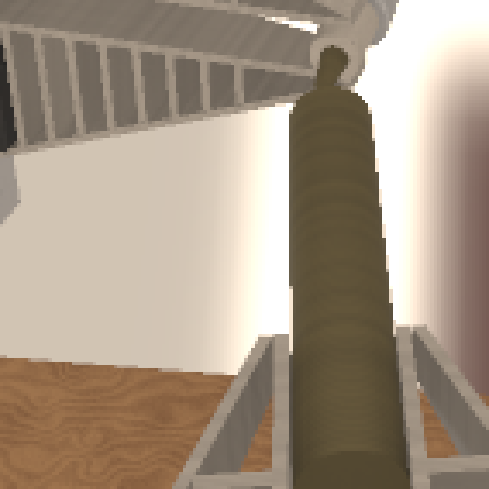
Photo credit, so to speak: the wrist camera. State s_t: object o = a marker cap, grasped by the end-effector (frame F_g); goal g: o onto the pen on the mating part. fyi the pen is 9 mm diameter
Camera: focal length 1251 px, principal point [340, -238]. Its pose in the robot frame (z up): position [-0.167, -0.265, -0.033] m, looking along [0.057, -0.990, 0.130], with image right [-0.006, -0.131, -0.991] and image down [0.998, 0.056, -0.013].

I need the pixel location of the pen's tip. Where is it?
[323, 86]
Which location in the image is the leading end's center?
[330, 119]
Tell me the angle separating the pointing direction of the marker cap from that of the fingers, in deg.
0°
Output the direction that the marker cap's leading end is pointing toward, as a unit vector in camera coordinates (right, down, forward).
[-0.04, -0.38, 0.92]
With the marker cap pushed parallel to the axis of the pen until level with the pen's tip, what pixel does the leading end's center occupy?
[342, 88]
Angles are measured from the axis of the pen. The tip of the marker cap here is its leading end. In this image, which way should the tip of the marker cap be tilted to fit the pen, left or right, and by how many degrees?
Right, 16 degrees
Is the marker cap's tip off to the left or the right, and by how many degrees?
The left, 16°
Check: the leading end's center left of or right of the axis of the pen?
Right
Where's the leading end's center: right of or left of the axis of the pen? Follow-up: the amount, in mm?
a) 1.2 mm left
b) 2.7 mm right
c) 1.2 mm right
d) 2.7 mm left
b
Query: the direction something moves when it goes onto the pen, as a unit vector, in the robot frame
[-0.34, -0.93, -0.12]
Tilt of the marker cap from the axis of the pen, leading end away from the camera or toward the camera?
Away
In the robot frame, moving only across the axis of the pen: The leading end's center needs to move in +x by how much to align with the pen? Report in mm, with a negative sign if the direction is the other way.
0.0
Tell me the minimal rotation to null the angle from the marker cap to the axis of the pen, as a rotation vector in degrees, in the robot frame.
[16, -6, 0]
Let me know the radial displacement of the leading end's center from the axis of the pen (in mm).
3.0 mm
